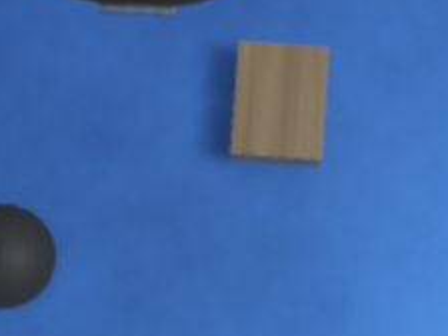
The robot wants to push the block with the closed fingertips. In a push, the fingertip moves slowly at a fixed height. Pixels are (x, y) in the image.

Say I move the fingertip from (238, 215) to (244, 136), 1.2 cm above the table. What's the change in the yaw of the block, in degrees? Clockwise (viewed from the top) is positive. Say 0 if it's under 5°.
17
